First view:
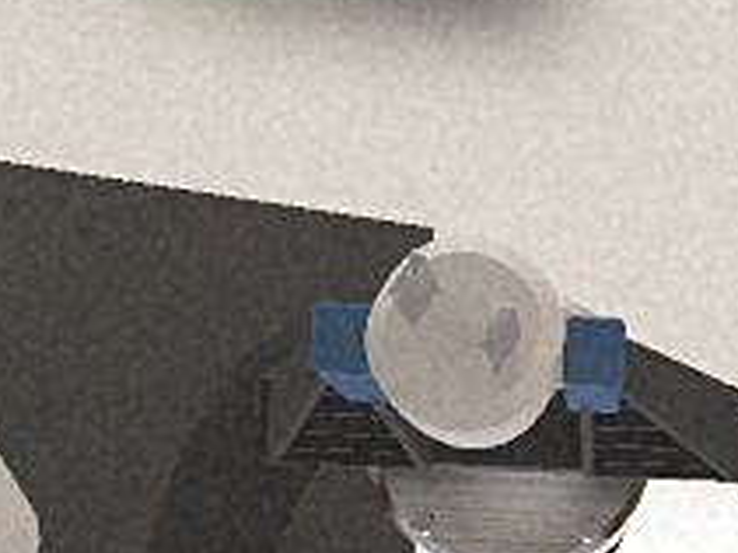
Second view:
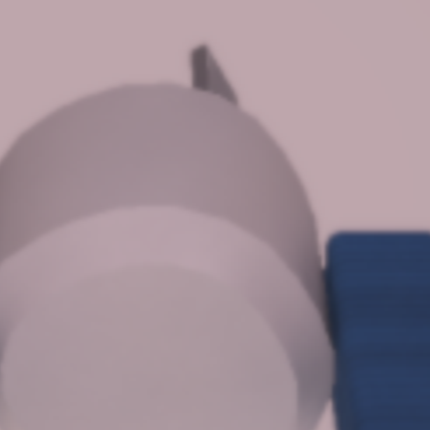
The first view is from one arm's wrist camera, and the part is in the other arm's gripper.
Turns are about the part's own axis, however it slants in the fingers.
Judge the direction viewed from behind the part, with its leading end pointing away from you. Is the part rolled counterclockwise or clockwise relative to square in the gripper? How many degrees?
counterclockwise, 28 deg
